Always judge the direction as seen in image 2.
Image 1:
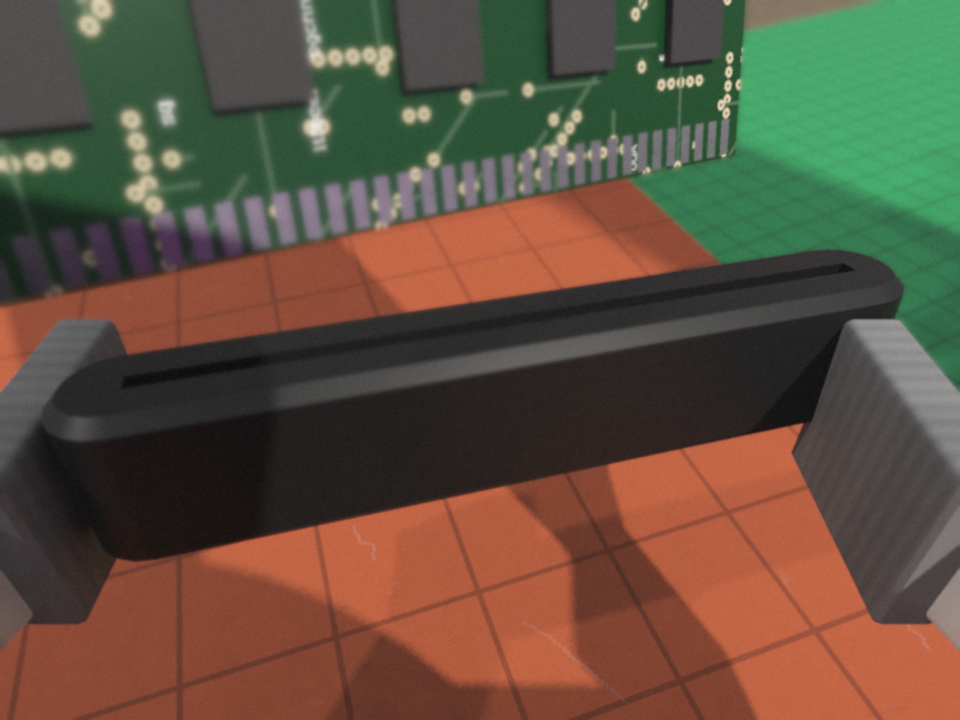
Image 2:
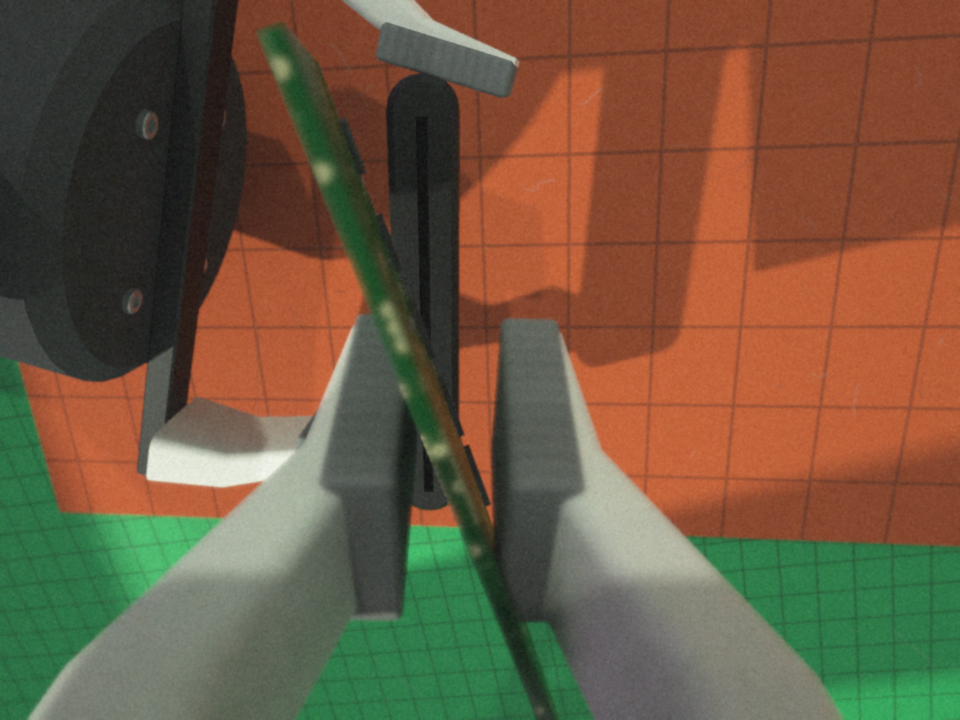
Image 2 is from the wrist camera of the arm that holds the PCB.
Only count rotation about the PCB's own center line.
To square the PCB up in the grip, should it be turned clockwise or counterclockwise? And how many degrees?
clockwise, 20°
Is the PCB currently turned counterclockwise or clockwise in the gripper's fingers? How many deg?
counterclockwise, 20°
